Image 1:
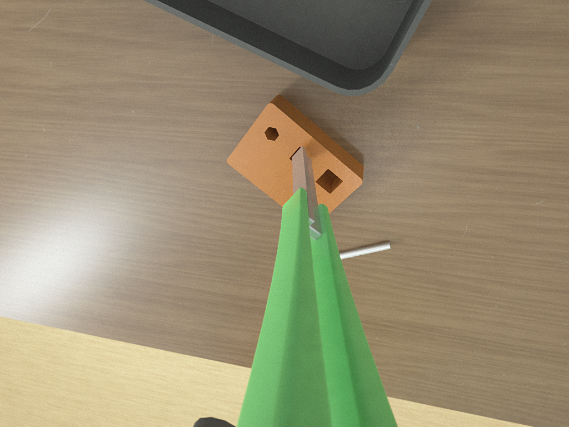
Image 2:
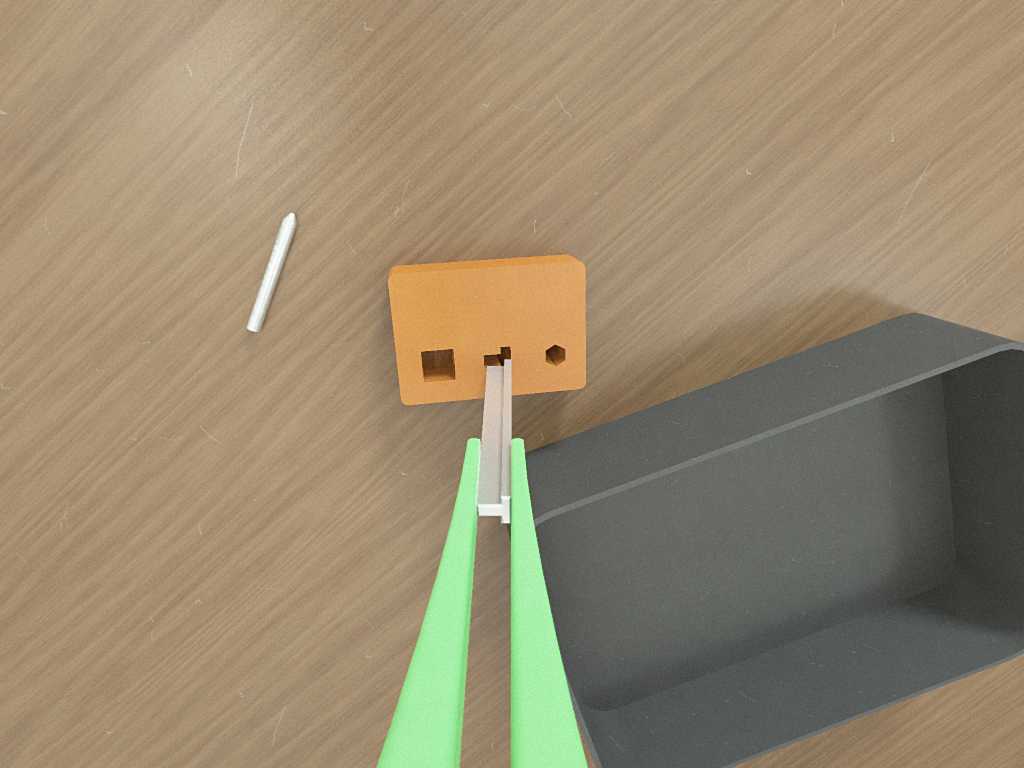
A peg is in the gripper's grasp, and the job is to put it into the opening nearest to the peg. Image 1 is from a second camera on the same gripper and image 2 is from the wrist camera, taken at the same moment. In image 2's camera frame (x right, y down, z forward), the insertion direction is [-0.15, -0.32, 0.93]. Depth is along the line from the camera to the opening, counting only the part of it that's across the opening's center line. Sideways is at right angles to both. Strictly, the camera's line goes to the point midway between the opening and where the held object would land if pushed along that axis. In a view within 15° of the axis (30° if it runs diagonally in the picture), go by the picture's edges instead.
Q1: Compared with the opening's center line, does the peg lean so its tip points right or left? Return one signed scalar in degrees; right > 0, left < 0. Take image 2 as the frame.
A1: 11

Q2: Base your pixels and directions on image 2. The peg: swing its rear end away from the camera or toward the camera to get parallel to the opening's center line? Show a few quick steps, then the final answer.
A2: Tip at (499, 369)
50 mm back along its center line: (496, 445)
If it were straight, that would be at (520, 420)
The difference has a component of 15.2 px away from the camera
At about 3.02 px/mm, that's 15.2 / 3.02 = 5.0 mm
Its rear end leans asin(5.0 / 50) = 6° that way, so its tip points toward the camera
Final answer: toward

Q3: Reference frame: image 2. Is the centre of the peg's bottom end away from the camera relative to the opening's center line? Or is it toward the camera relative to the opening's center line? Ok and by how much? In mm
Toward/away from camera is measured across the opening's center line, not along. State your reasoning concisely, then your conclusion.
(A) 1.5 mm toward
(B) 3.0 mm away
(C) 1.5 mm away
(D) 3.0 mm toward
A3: Image 2: tip at (499, 369), opening at (497, 360)
Image 1: tip at (303, 155), opening at (300, 158)
Let g be the gap along the axis, d the offset away from image 2's camera, and s the offset to the right in image 2
s ≈ -0.8 mm
In image 2 it looks 3.5 mm out along the axis: 0.32 g + 0.95 d = 3.5
In image 1 it looks -1.8 mm out along the axis: 0.43 g - 0.9 d + 0.06 s = -1.8
Solving: g = 2.1 mm, d = 3.0 mm
Final answer: B
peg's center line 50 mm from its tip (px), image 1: (306, 195)
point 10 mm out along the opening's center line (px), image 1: (297, 165)
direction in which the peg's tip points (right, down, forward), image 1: [0.01, -0.51, 0.86]
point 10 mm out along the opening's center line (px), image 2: (501, 368)
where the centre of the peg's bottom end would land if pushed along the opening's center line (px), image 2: (498, 368)
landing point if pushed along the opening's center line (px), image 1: (303, 154)
